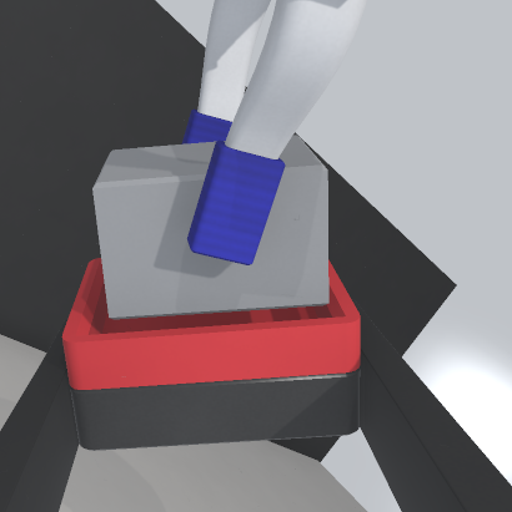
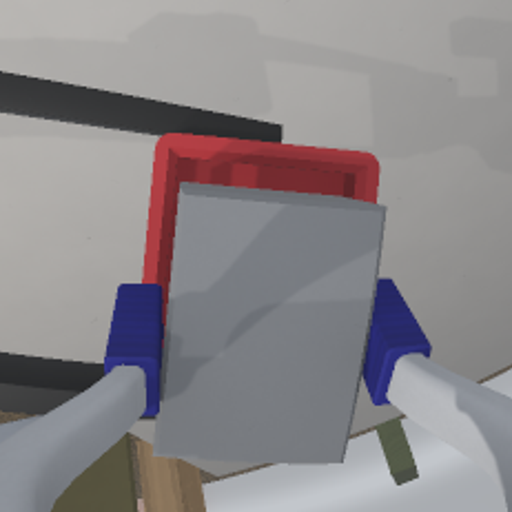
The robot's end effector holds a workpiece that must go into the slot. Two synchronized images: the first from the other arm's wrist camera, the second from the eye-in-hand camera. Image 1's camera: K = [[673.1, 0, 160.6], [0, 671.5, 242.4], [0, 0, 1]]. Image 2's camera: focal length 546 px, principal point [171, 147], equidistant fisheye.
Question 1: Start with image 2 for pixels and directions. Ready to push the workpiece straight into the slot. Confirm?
Yes. It's lined up and straight, so push it straight in.
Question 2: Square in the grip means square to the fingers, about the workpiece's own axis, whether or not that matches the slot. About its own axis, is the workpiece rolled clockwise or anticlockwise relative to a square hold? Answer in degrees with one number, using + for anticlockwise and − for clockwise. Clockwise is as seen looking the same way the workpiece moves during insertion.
-6
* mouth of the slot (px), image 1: [205, 285]
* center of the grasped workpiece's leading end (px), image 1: [214, 283]
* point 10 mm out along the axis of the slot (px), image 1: [202, 247]
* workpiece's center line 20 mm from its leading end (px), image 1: [209, 205]
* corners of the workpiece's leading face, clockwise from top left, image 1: [126, 265], [299, 253], [323, 305], [114, 319]
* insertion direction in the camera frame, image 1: [0.09, 0.94, 0.33]
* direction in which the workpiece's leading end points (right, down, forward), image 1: [0.09, 0.94, 0.33]
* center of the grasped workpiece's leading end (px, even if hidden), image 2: [248, 296]
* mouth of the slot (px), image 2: [257, 287]
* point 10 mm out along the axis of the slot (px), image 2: [263, 297]
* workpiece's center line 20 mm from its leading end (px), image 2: [260, 322]
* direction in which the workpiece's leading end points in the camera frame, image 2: [0.02, 0.03, 1.00]
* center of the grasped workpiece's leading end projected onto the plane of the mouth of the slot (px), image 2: [247, 295]
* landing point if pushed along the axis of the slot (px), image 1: [214, 287]
